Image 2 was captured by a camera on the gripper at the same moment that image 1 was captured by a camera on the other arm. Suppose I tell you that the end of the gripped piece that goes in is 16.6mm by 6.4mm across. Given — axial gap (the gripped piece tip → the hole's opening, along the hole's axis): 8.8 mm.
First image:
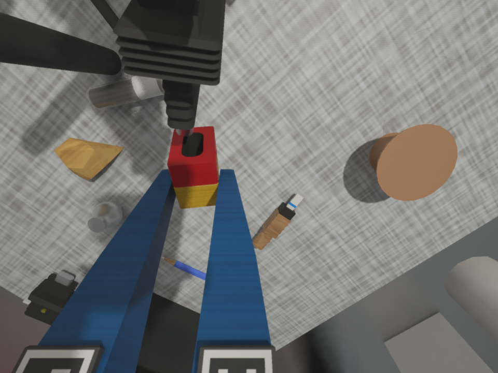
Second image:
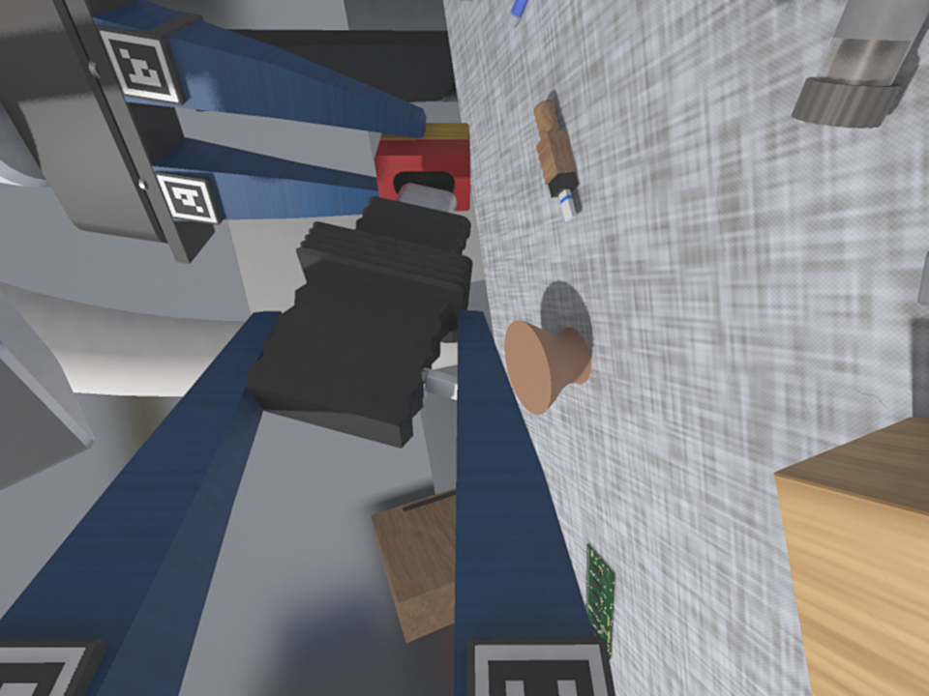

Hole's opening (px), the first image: [192, 143]
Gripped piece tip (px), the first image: [186, 122]
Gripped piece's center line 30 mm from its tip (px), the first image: [182, 44]
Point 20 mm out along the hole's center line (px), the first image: [183, 96]
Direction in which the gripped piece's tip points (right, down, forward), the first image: [-0.17, 0.55, 0.82]
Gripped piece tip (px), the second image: [429, 196]
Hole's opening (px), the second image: [424, 184]
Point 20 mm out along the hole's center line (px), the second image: [420, 220]
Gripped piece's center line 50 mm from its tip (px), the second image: [366, 331]
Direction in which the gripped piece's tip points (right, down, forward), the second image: [0.25, -0.81, 0.54]
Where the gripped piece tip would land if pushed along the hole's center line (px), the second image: [431, 181]
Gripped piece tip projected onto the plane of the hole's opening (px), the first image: [190, 141]

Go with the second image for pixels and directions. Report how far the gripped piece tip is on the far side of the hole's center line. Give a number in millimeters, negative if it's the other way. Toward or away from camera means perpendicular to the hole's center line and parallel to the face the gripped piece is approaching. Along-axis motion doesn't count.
-1.5

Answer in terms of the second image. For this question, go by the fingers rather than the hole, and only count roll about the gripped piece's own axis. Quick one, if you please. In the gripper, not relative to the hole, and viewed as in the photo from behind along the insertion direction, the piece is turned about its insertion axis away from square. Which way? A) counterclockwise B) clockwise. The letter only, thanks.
B

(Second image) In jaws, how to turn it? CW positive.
-4°

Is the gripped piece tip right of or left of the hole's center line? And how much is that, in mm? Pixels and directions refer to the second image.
Right, 1.9 mm

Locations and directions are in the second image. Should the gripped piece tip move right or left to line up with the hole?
Left

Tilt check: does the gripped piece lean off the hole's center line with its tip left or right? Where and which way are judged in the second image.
Right

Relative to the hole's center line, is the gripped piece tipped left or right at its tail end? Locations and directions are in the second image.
Left

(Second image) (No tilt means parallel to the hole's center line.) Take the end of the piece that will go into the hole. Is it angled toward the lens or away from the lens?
Toward the lens

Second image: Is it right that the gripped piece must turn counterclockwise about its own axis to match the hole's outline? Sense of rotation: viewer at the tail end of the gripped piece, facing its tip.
Yes

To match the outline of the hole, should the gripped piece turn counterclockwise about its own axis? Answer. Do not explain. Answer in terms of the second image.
Yes
